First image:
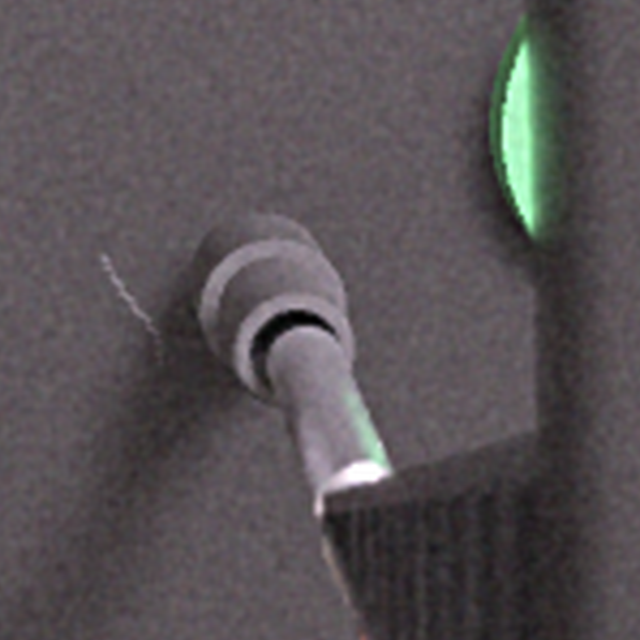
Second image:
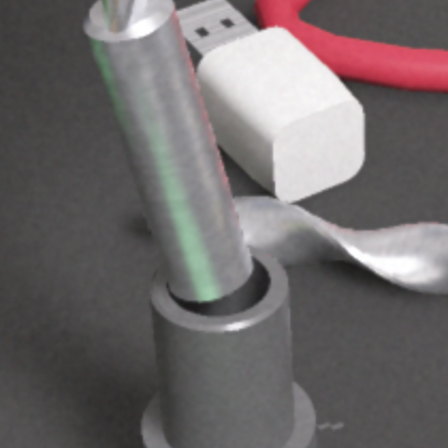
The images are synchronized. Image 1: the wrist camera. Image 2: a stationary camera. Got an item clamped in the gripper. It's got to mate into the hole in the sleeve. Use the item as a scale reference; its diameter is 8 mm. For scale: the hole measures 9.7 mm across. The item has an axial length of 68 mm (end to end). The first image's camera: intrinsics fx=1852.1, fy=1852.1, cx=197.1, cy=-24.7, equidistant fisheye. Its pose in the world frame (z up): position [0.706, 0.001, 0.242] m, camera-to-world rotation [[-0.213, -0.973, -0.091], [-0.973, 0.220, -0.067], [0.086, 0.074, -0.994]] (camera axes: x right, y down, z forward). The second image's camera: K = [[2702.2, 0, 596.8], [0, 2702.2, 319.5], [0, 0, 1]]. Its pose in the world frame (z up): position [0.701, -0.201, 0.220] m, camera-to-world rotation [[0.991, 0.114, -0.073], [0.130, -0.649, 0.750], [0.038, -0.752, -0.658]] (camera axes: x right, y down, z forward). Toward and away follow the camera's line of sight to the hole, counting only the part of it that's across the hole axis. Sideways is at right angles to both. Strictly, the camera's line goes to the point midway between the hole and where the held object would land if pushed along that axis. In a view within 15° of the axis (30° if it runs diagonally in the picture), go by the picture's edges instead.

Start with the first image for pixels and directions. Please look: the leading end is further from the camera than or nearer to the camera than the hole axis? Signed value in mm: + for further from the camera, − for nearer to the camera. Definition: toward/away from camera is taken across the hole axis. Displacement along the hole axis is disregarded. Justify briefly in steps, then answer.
The first image: leading end at (302, 357), hole at (295, 353)
The second image: leading end at (212, 280), hole at (218, 282)
Let g be the gap along the axis, d the offset away from the first image's camera, and s the offset to the right in the first image
s ≈ 0.5 mm
In the first image it looks 0.7 mm out along the axis: 0.31 g + 0.95 d = 0.7
In the second image it looks 0.3 mm out along the axis: 0.76 g + 0.02 d - 0.65 s = 0.3
Solving: g = 0.8 mm, d = 0.5 mm
Answer: 0.5
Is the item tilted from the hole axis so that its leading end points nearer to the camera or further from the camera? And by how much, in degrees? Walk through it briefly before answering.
Leading end at (302, 357)
20 mm back along its center line: (339, 451)
If it were straight, that would be at (332, 414)
The difference has a component of 36.8 px further from the camera
At about 9.75 px/mm, that's 36.8 / 9.75 = 3.8 mm
Its rear end leans asin(3.8 / 20) = 11° that way, so its leading end points nearer to the camera
Answer: 11 degrees nearer
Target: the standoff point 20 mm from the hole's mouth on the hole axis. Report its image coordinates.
(323, 410)
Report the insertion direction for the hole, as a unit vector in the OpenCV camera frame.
[-0.09, -0.07, 0.99]
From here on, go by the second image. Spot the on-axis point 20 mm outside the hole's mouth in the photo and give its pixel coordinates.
(206, 110)
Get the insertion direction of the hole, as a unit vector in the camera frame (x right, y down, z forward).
[-0.04, 0.75, 0.66]
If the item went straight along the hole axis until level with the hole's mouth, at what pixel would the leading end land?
(213, 286)
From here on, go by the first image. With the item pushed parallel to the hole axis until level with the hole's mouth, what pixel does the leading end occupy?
(301, 355)
